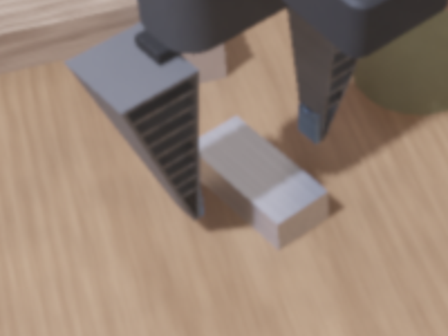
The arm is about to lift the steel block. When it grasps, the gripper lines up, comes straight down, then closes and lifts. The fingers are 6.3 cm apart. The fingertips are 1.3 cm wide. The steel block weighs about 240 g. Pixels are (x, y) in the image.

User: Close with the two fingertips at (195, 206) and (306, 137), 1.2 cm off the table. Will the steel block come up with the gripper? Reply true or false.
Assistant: true
